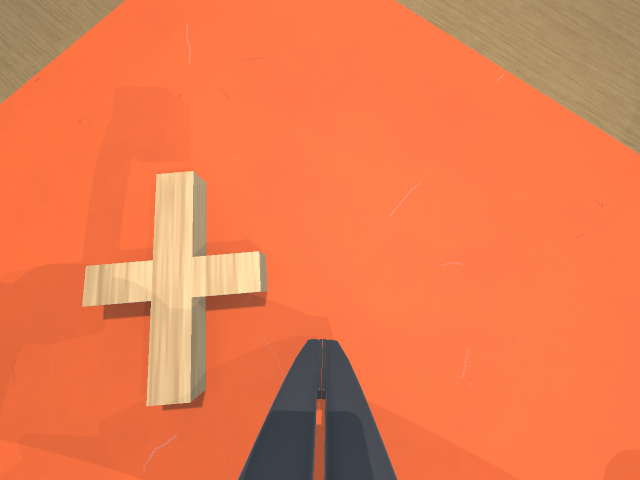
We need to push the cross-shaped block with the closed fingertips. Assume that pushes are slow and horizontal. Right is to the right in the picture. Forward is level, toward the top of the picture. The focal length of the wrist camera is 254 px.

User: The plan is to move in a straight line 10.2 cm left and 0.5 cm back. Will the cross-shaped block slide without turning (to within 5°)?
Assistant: No.

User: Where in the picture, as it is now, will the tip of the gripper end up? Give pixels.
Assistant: (108, 352)

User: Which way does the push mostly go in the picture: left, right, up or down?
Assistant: left
